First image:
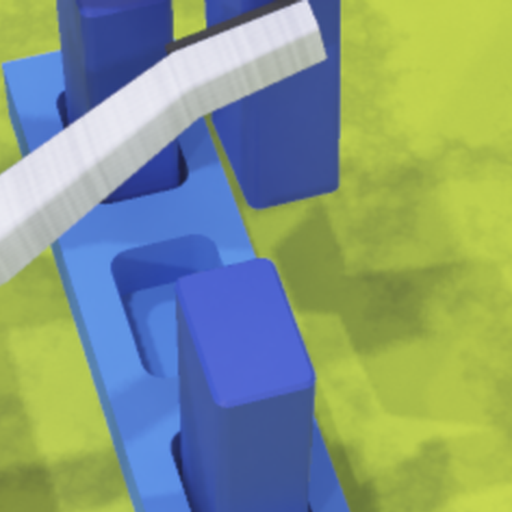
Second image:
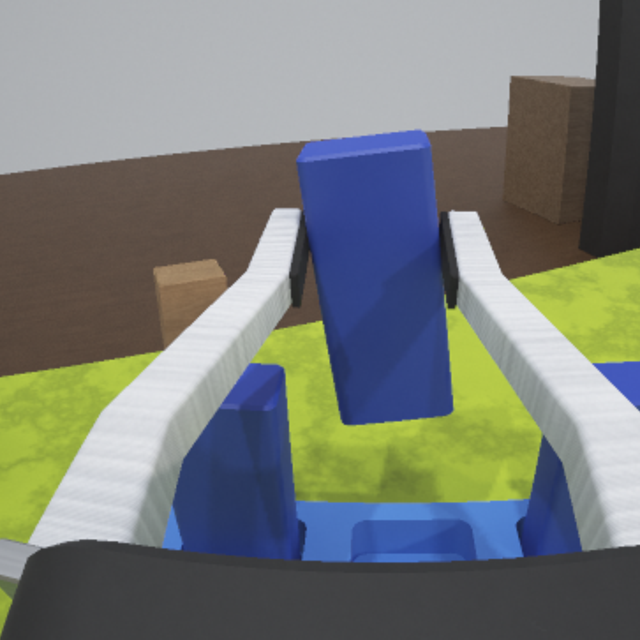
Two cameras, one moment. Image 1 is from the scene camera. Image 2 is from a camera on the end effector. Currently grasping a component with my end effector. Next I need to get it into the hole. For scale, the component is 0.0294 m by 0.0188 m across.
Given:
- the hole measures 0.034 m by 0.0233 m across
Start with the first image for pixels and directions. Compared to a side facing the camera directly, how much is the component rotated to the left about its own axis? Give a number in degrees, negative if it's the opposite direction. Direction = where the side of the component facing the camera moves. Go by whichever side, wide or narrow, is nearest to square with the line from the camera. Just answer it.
-16
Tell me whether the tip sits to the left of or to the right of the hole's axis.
right
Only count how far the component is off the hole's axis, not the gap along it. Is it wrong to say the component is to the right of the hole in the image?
No
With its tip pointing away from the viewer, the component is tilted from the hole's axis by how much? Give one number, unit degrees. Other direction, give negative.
-7
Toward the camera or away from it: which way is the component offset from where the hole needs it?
Away
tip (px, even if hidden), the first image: (274, 153)
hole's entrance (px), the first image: (179, 304)
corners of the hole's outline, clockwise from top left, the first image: (105, 254), (210, 229), (256, 356), (147, 382)
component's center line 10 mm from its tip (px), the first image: (273, 115)
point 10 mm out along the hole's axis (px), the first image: (178, 276)
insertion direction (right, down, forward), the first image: [-0.01, 0.46, 0.89]
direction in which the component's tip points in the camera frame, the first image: [0.03, 0.57, 0.82]
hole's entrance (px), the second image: (413, 549)
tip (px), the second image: (396, 402)
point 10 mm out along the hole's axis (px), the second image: (415, 525)
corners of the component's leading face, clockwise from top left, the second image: (346, 389), (445, 379), (451, 415), (344, 426)
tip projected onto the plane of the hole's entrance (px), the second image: (393, 496)
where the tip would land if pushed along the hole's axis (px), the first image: (271, 262)
